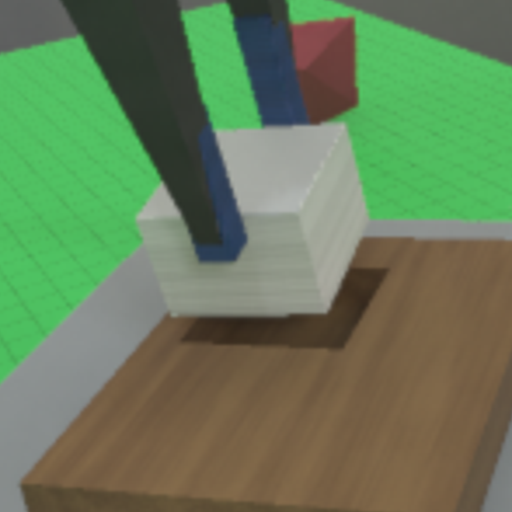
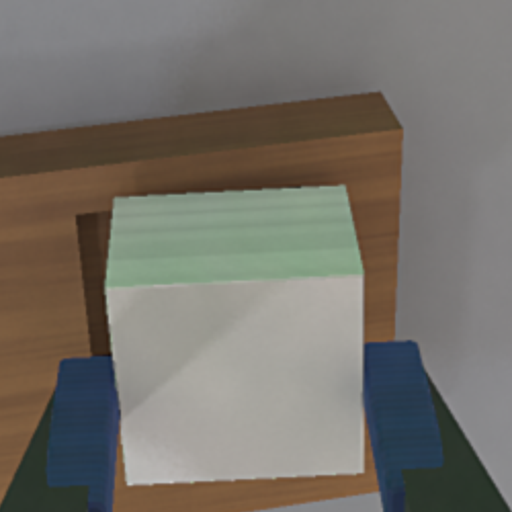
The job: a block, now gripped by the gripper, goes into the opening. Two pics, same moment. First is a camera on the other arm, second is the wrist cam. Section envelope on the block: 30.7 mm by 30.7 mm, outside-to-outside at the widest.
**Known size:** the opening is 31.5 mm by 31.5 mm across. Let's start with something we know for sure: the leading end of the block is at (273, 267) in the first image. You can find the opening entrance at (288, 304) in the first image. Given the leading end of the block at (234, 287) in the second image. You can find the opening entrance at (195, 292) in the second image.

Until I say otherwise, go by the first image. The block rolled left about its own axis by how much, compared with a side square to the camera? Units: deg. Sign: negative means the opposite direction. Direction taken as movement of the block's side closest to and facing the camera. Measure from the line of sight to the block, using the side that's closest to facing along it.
27
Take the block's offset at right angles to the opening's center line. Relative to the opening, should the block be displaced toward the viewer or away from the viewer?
Toward the viewer
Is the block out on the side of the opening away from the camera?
Yes
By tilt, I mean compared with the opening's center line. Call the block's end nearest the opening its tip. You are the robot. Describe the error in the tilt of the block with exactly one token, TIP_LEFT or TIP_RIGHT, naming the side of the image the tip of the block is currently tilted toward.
TIP_RIGHT
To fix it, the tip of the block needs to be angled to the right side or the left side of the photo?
It needs to be angled to the left side.
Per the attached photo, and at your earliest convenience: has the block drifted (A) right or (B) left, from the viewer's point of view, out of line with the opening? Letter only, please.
B
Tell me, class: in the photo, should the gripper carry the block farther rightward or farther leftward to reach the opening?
It should carry it farther rightward.
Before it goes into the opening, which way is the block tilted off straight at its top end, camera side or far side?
Camera side
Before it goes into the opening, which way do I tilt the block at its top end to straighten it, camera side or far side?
Far side
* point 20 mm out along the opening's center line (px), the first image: (272, 207)
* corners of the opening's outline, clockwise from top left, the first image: (242, 264), (390, 268), (342, 349), (178, 342)
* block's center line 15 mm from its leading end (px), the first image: (253, 201)
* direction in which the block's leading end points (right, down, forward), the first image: [0.19, 0.82, 0.55]
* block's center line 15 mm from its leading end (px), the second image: (238, 351)
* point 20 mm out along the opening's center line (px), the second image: (219, 383)
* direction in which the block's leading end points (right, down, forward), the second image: [-0.01, -0.48, 0.88]
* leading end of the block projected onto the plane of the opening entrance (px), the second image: (227, 265)
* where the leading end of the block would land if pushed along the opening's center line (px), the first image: (277, 291)
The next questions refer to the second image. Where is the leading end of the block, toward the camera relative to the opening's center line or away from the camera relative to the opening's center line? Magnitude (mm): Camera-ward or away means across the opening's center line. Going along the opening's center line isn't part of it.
toward, 3.0 mm
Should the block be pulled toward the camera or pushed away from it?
pushed
